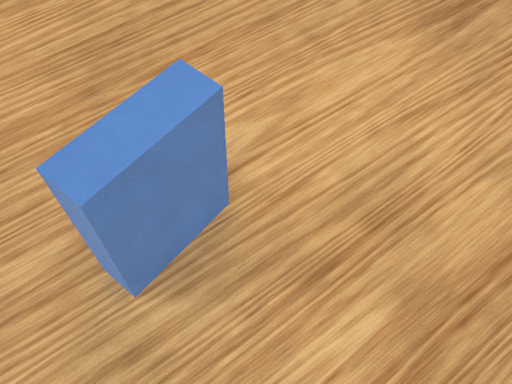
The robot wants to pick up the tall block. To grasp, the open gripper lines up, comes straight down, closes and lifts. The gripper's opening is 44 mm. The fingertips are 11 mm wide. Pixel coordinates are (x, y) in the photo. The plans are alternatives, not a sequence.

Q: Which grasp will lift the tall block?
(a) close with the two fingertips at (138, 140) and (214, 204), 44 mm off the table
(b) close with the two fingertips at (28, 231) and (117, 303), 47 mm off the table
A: (a)
